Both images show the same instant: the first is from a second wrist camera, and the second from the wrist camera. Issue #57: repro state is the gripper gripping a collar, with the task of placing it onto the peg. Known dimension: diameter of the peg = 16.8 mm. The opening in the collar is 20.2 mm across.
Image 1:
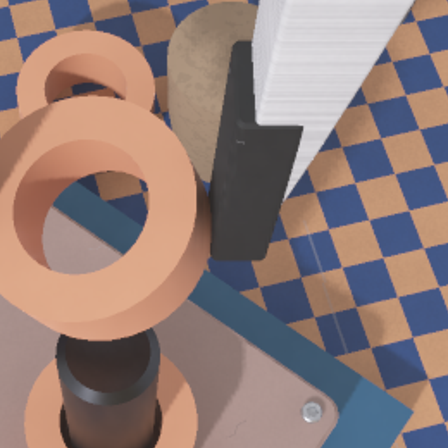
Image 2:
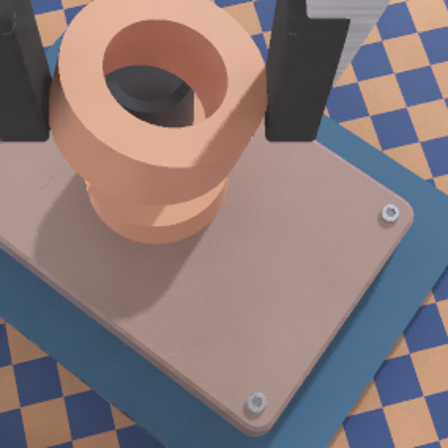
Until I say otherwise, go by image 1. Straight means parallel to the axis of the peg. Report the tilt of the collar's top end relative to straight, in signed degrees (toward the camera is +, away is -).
+6°

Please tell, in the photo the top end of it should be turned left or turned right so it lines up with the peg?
right

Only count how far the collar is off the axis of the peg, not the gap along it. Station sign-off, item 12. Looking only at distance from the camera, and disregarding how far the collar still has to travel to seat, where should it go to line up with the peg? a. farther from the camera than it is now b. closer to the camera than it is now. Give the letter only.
b

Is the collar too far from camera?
Yes
